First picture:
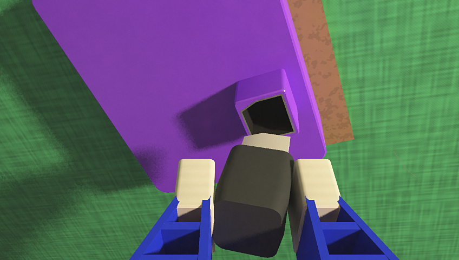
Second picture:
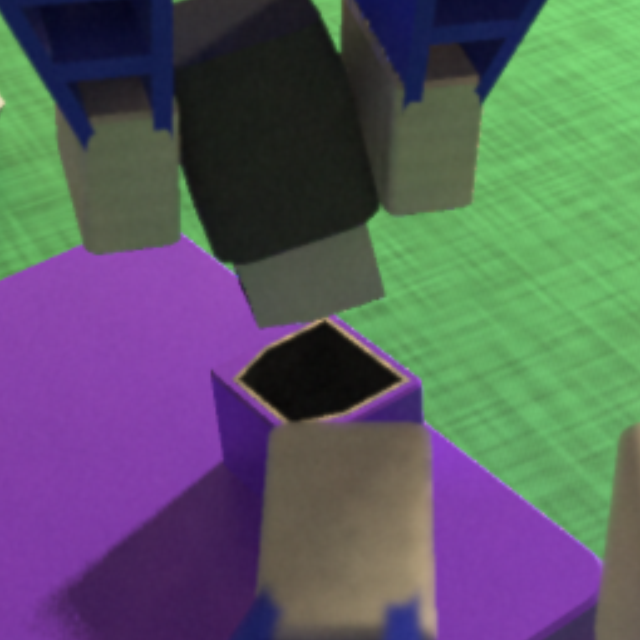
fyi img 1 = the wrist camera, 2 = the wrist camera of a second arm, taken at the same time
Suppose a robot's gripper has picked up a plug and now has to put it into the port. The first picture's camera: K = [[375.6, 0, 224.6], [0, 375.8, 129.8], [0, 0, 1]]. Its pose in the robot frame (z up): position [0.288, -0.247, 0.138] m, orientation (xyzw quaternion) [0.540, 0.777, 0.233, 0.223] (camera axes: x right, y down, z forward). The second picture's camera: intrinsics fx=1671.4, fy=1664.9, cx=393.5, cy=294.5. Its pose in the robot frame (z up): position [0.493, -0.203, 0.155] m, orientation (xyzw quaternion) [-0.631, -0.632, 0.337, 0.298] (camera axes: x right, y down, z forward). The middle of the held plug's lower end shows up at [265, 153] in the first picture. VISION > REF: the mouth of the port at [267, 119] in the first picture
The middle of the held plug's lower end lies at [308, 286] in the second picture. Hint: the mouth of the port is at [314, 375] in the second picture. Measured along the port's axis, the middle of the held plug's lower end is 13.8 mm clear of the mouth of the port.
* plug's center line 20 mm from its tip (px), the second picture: [259, 116]
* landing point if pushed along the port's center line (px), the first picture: [266, 125]
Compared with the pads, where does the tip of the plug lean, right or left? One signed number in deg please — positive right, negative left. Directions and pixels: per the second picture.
13
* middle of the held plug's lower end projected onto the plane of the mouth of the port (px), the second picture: [318, 388]
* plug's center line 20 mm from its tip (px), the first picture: [253, 198]
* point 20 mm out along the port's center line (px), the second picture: [299, 223]
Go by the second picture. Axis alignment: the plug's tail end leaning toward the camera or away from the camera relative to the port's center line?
away
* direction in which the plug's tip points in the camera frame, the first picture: [0.23, -0.51, 0.83]
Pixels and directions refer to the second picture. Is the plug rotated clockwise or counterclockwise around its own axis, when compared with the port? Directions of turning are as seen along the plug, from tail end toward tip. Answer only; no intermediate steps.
clockwise
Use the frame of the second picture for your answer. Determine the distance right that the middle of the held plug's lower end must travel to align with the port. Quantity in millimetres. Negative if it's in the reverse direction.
-0.3
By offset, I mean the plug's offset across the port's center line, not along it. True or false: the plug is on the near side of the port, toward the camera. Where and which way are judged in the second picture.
True
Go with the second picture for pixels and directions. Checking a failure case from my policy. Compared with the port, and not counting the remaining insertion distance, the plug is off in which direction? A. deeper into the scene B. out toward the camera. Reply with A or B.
B
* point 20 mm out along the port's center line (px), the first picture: [266, 161]
